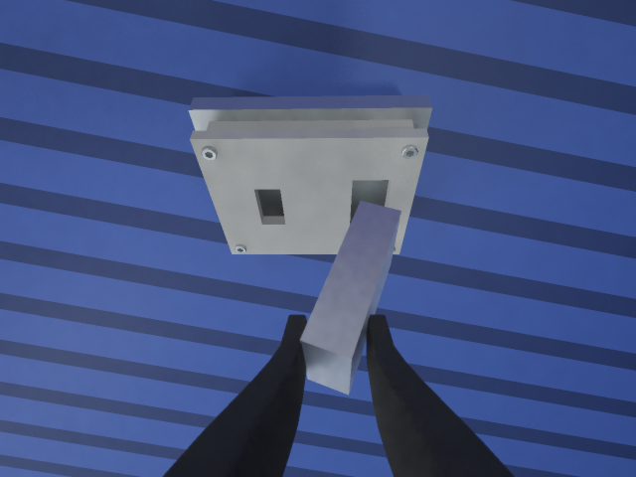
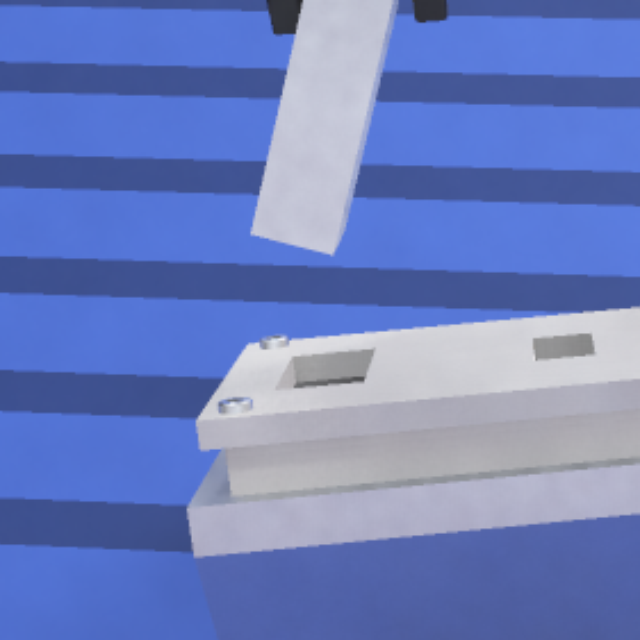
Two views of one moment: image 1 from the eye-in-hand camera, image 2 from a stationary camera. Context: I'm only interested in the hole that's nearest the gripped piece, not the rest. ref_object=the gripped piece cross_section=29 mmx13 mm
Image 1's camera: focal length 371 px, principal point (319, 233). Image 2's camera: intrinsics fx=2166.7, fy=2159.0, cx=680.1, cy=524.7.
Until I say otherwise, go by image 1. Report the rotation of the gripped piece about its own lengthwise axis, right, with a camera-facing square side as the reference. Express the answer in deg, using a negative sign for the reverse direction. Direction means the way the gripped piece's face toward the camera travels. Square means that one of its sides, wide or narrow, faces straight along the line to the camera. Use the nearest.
-8

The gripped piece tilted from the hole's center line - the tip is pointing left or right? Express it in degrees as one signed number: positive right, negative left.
+20

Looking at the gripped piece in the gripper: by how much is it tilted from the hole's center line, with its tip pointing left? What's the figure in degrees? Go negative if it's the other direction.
-20

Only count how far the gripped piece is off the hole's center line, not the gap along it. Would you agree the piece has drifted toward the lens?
Yes
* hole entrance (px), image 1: (368, 207)
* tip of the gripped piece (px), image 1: (376, 234)
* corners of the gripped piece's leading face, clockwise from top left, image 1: (360, 200), (401, 210), (390, 264), (356, 254)
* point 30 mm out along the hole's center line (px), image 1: (373, 269)
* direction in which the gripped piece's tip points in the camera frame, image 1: [0.36, -0.74, 0.57]
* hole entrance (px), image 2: (326, 368)
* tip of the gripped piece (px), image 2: (299, 232)
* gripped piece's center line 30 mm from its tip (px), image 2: (341, 49)
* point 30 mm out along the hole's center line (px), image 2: (304, 192)
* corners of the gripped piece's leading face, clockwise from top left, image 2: (268, 211), (344, 231), (333, 255), (250, 234)
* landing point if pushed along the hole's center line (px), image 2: (319, 384)
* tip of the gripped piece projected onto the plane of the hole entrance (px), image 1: (371, 182)
